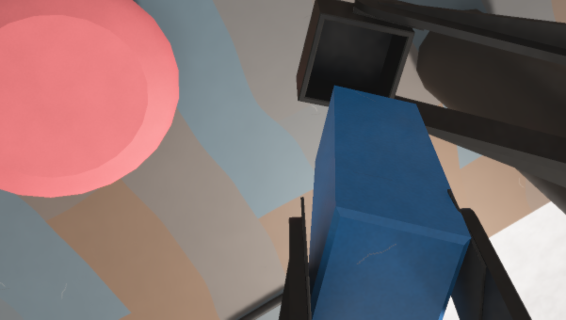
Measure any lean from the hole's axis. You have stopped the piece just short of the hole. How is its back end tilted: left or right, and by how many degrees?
Left, 2°
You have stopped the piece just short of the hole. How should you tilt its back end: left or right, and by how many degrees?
Right, 2°
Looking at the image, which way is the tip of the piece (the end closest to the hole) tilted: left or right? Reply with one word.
right
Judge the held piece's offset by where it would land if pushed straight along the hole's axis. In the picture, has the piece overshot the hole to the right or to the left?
It has overshot to the left.
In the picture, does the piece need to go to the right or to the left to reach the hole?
It needs to go to the right.
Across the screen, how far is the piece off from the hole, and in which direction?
2.8 mm to the left
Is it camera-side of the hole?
No.
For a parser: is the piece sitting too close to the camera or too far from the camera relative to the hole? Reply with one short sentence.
It is too far from the camera.
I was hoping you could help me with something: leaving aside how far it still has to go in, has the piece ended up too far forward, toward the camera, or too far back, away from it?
back
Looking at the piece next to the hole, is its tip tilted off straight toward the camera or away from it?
Its tip is tilted off away from the camera.
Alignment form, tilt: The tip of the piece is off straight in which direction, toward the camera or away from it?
The tip is off straight by 8° away from the camera.
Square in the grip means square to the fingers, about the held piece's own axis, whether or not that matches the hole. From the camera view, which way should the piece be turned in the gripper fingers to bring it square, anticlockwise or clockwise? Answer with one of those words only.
anticlockwise
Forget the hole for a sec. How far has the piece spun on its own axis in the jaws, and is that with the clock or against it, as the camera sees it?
16 degrees with the clock
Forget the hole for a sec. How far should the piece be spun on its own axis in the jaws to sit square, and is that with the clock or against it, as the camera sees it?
16 degrees against the clock
